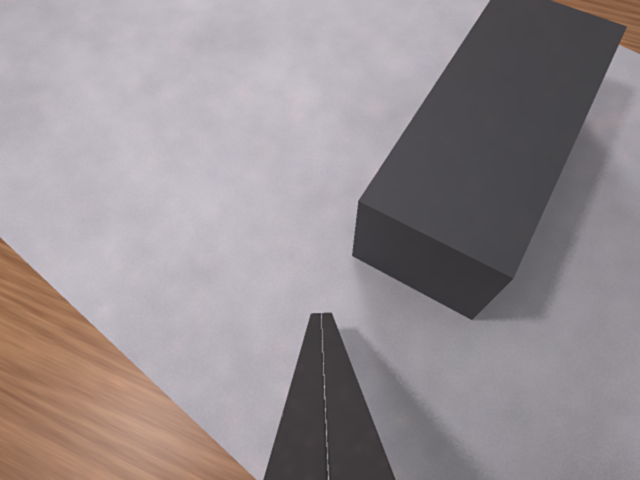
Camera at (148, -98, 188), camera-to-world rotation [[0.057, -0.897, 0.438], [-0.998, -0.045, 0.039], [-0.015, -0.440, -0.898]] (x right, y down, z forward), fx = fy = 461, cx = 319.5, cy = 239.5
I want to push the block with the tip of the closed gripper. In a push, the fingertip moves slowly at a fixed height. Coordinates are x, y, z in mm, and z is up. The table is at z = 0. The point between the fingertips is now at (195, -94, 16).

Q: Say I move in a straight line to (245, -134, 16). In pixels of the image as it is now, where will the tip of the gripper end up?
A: (422, 218)

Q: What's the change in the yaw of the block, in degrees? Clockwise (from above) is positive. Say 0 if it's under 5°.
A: 0

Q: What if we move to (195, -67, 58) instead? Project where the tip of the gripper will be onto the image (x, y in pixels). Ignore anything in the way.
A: (231, 286)
